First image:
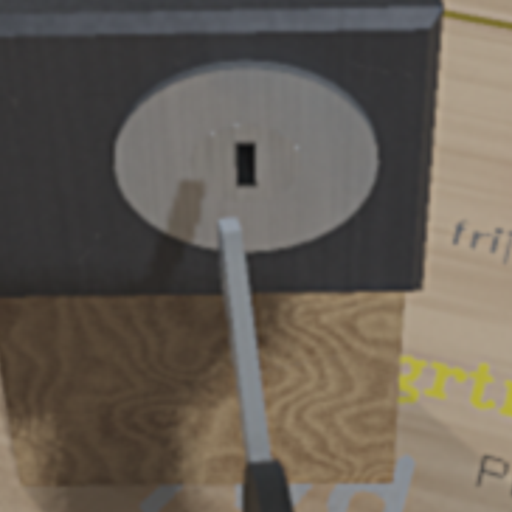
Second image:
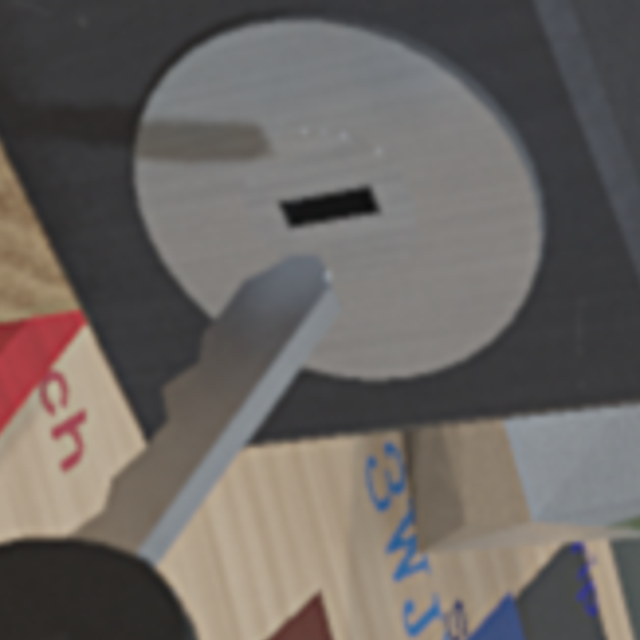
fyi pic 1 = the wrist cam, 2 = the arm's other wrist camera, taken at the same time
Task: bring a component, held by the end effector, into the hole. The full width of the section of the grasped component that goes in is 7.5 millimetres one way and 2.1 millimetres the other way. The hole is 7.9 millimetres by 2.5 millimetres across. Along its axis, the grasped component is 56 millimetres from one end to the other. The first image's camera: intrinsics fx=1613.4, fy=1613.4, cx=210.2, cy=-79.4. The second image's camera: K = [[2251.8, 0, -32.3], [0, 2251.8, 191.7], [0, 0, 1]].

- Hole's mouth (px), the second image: [329, 207]
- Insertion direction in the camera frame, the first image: [0.01, -0.62, 0.79]
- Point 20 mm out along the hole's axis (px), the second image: [239, 358]
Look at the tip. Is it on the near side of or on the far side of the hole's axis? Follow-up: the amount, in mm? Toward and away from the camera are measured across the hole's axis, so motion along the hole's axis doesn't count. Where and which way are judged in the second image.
Near side, 4.3 mm
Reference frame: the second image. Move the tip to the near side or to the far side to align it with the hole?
Far side
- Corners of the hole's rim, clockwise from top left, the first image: [234, 141], [255, 141], [256, 187], [236, 187]
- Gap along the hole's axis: 12.5 mm
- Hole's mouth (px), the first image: [245, 164]
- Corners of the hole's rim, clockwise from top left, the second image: [277, 201], [370, 184], [382, 212], [289, 229]
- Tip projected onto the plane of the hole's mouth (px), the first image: [227, 142]
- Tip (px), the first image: [227, 223]
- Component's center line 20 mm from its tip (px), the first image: [248, 393]
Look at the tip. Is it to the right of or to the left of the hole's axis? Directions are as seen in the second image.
Right
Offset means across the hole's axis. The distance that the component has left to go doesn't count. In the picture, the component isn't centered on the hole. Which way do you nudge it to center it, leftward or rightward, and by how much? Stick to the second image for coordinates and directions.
Leftward, 1.1 mm
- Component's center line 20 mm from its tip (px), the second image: [166, 465]
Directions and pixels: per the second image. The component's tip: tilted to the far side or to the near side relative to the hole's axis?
Near side
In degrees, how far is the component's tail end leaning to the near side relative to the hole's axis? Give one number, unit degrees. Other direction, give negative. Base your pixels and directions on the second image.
-15
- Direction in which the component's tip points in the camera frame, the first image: [-0.11, -0.78, 0.61]
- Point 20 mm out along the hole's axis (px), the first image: [247, 298]
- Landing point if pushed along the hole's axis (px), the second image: [365, 175]
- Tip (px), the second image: [312, 266]
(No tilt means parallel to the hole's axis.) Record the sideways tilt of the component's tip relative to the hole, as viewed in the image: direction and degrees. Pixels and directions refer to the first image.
Left, 7°
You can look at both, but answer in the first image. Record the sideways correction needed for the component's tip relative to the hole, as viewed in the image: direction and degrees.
Right, 7°
